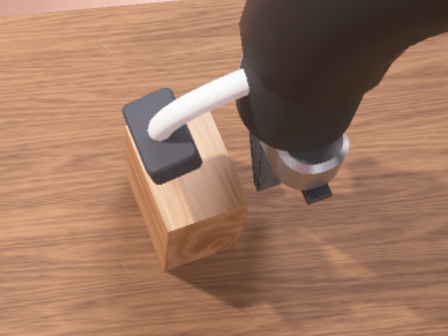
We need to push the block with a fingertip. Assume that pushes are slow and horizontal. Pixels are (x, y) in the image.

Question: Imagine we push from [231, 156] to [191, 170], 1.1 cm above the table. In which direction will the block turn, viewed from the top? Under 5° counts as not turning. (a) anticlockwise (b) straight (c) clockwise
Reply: a
